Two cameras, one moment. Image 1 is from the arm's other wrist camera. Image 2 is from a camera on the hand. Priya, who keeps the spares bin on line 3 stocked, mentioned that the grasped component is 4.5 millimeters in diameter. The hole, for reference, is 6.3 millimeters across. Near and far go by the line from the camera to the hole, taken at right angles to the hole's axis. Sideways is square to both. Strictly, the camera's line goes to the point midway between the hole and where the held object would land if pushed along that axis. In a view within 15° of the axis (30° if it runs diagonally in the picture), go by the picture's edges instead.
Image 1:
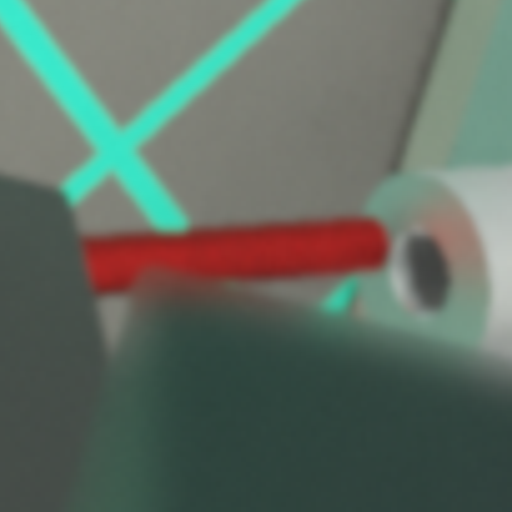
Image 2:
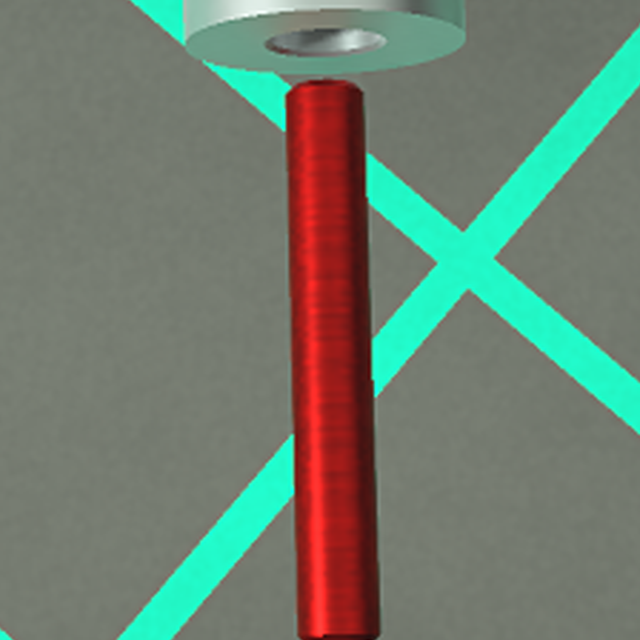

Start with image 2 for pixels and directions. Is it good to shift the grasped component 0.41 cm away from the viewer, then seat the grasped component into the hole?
Not yet. That move goes the wrong way. Shift the grasped component 0.41 cm toward the viewer. Then guide it straight in.
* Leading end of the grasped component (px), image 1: (375, 243)
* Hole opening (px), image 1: (420, 273)
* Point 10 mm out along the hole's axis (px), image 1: (325, 282)
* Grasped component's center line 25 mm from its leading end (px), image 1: (124, 263)
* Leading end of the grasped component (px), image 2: (324, 86)
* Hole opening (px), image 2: (325, 43)
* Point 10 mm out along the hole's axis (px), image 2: (330, 221)
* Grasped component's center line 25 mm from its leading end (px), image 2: (336, 537)
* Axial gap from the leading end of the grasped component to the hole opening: 0.15 cm
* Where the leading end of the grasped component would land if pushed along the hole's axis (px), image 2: (323, 59)
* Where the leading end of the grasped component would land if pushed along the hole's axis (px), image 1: (389, 242)
